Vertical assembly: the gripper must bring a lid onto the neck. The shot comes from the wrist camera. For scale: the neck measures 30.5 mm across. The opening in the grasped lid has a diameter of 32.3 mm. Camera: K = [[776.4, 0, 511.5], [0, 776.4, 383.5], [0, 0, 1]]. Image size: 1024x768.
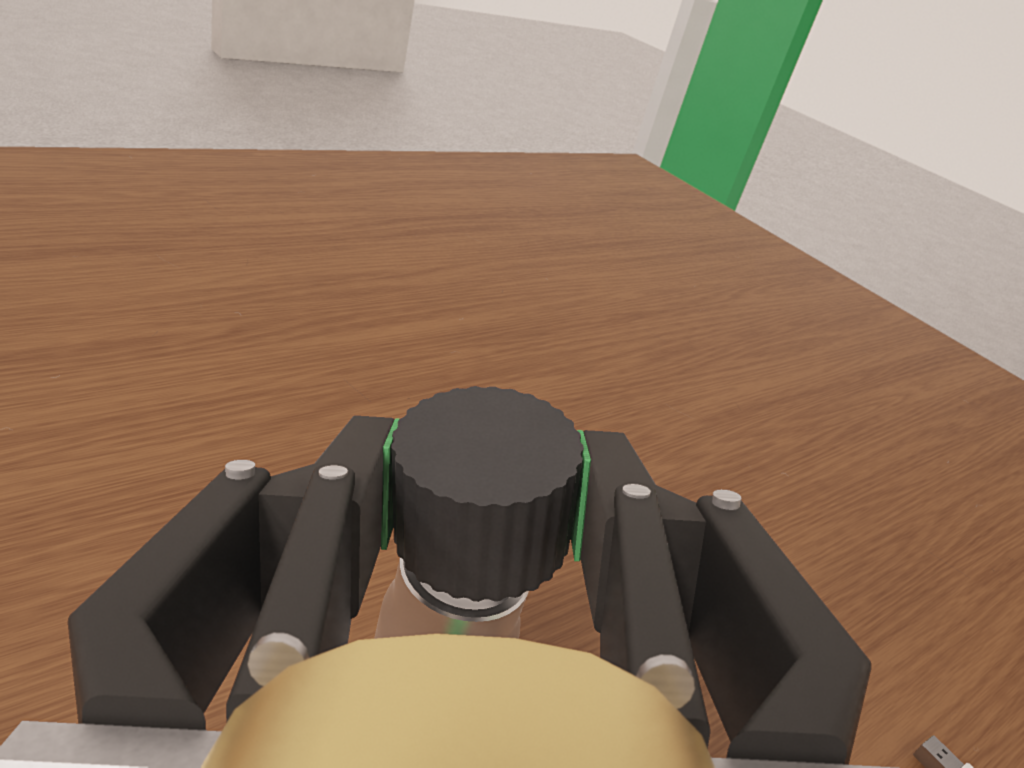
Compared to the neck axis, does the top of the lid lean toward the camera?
Yes
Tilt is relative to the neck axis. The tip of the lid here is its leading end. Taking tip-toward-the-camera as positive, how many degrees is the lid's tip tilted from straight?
-1.8 degrees
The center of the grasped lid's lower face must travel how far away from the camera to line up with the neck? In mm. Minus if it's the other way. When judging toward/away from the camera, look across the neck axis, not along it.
4
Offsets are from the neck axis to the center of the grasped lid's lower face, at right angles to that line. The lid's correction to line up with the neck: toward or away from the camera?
Away
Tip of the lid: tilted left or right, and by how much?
Right by 9.3°
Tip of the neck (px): (466, 564)
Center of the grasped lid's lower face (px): (482, 532)
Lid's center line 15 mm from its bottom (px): (485, 478)
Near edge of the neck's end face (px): (452, 613)
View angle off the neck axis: 43.7°
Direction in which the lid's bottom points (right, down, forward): [-0.07, 0.83, 0.56]
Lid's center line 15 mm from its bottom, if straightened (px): (497, 480)
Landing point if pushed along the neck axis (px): (468, 579)
